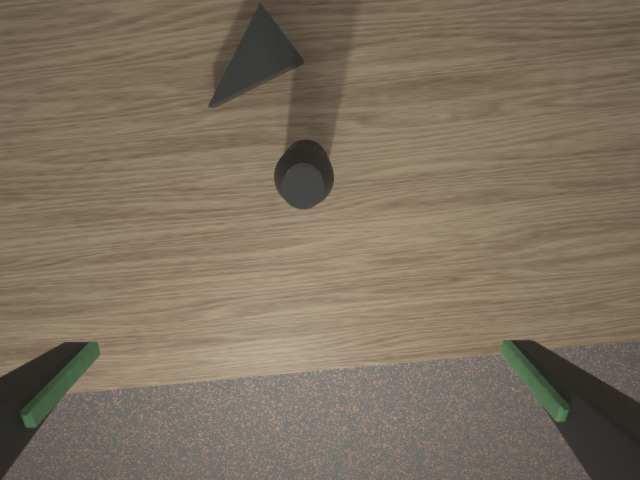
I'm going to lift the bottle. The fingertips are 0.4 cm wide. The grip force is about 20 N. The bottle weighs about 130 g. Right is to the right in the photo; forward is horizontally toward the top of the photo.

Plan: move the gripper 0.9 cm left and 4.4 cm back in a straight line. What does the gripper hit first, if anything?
Nothing
